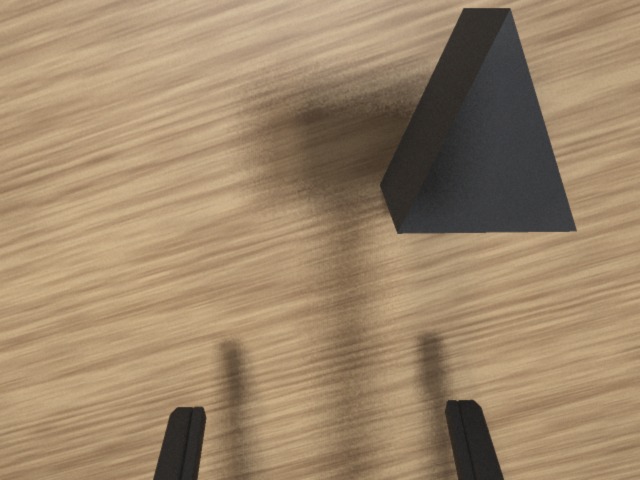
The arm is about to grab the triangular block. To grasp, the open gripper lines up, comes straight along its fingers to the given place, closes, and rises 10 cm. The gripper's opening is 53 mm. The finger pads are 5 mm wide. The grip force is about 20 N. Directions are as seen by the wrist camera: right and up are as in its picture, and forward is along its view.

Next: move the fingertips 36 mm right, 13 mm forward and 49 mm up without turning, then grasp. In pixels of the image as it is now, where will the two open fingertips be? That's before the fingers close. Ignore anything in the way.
(365, 194) and (582, 189)

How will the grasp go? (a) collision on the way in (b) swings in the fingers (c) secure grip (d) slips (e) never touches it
c

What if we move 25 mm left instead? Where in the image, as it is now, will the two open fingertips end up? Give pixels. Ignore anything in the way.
(91, 413) and (331, 407)

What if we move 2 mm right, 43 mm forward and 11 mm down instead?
(240, 405) and (420, 401)

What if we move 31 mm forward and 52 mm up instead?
(227, 188) and (420, 183)
